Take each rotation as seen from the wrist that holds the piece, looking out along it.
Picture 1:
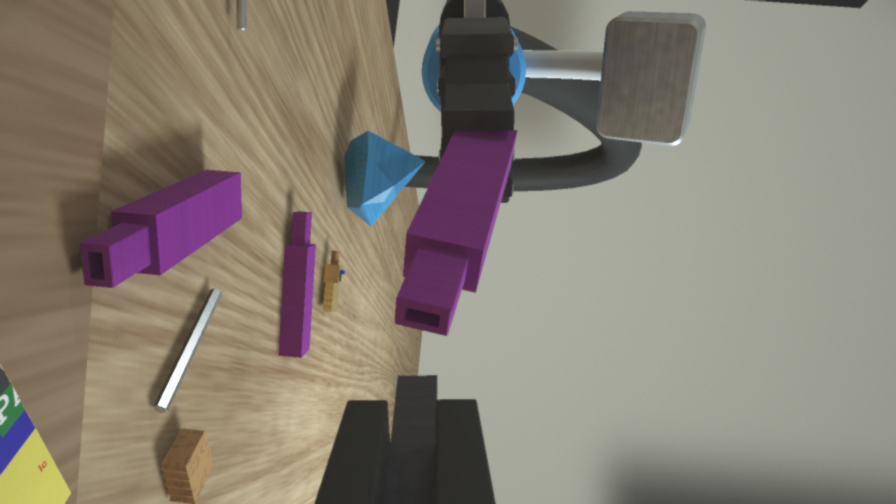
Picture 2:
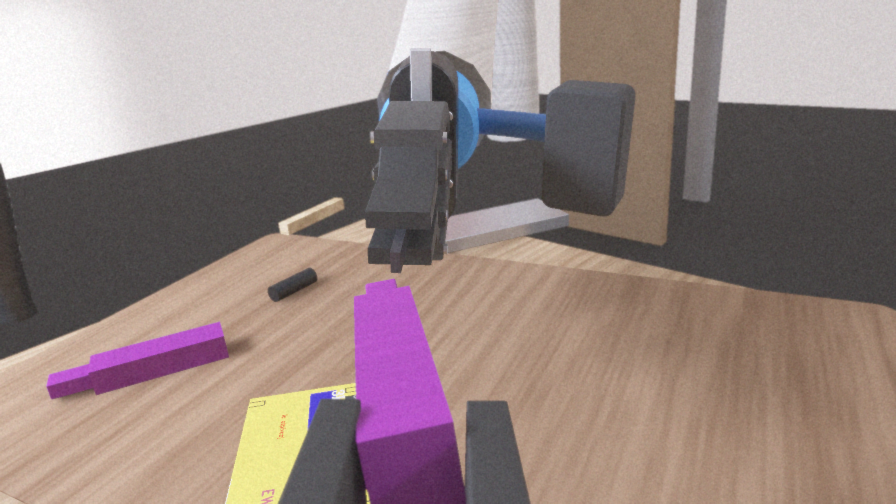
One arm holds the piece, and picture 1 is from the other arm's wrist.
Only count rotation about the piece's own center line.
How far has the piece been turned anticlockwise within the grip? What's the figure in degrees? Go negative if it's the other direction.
9.3
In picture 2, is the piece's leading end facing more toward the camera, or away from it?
away
